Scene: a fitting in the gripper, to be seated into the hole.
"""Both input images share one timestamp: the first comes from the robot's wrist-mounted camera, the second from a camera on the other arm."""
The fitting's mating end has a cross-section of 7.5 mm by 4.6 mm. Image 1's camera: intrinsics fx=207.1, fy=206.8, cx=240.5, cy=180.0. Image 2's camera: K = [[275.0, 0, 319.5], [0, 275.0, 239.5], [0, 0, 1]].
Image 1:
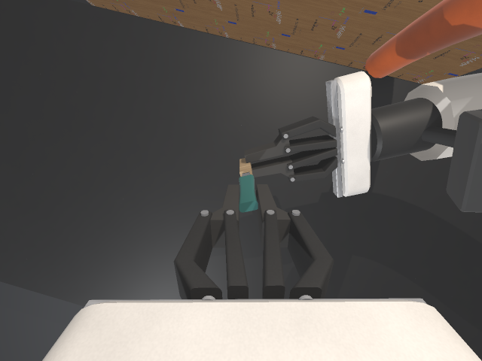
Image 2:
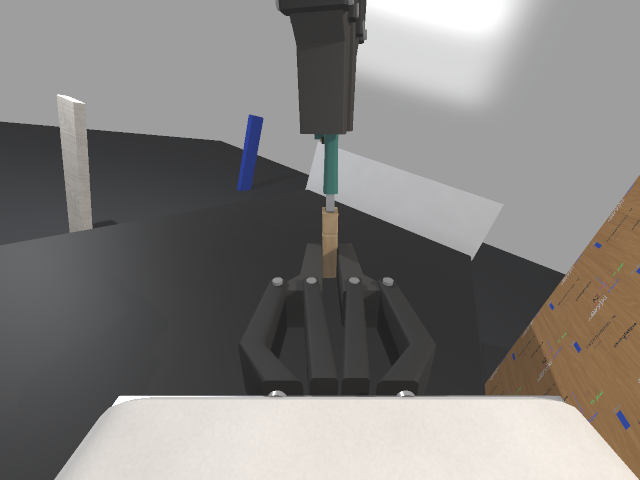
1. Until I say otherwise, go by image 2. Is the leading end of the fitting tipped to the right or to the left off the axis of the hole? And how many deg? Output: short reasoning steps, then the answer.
Leading end at (329, 209)
30 mm back along its center line: (330, 155)
If it were straight, that would be at (330, 155)
The difference has a component of 0.1 px to the right
At about 1.91 px/mm, that's 0.1 / 1.91 = 0.1 mm
Its tail end leans asin(0.1 / 30) = 0° that way
Final answer: 0°
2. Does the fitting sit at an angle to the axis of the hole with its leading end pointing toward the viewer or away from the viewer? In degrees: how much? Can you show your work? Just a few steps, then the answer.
If it were straight, the fitting would be seen about 71° from end-on
It's seen about 71° from end-on
Its tail end leans 71 - 71 = 0°
Final answer: 0°
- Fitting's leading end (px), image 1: (246, 175)
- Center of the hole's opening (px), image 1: (246, 174)
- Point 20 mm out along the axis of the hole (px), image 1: (246, 183)
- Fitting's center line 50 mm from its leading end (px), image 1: (248, 199)
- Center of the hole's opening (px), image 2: (329, 210)
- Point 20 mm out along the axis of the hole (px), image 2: (330, 175)
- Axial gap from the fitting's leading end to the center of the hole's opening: 0.4 mm
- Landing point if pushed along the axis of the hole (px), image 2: (329, 210)
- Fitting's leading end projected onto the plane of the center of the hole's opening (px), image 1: (246, 174)
